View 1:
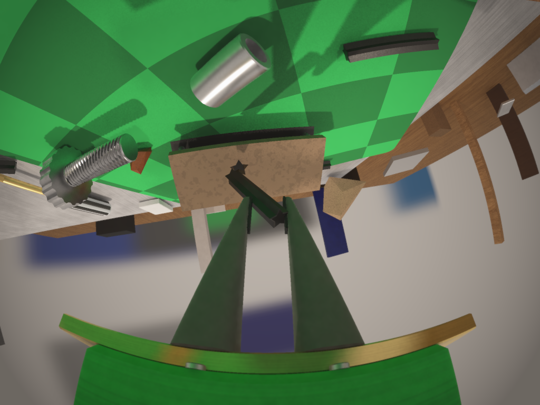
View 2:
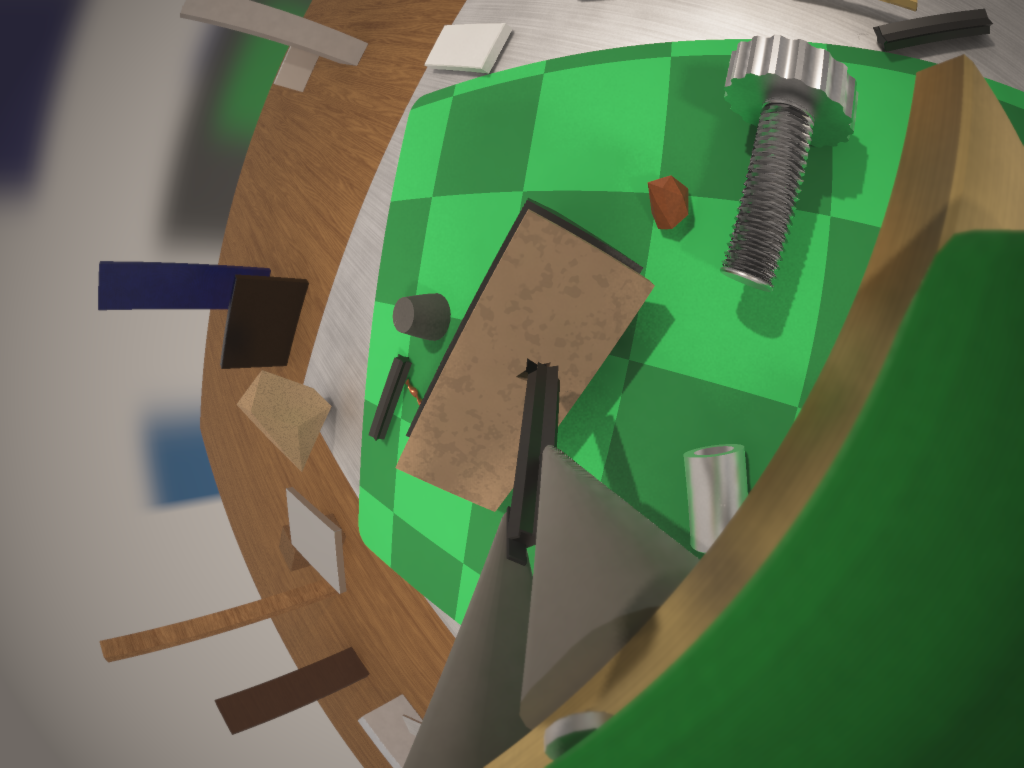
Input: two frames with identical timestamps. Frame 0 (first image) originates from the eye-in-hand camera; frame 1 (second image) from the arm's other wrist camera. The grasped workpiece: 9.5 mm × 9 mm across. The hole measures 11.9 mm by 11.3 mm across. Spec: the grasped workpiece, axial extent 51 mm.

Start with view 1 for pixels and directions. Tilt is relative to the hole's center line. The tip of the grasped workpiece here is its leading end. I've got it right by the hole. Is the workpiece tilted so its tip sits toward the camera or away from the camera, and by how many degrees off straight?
Tip away from the camera, 2°
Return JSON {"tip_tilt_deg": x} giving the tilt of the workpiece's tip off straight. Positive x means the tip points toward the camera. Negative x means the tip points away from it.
{"tip_tilt_deg": -2}
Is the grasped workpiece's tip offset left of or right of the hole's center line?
Left
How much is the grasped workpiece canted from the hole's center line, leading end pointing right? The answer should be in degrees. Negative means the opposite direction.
-16
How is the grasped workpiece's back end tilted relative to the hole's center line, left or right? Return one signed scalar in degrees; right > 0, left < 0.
16
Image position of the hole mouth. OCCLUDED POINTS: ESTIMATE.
(239, 168)
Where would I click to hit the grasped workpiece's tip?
(232, 176)
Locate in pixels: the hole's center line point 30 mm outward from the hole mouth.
(247, 193)
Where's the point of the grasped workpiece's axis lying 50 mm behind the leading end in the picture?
(278, 217)
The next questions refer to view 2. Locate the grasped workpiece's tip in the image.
(545, 373)
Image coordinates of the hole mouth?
(535, 374)
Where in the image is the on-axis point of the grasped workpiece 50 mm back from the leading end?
(530, 534)
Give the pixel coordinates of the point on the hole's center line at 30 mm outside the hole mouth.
(535, 429)
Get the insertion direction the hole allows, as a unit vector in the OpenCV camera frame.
[0.06, -0.48, 0.88]
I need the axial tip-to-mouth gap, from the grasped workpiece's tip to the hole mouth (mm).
8.4 mm
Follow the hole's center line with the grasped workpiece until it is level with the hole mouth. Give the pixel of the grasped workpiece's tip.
(544, 360)
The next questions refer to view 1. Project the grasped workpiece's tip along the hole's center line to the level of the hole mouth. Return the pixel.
(230, 169)
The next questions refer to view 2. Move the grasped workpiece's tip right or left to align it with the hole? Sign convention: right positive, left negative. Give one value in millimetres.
-2.8
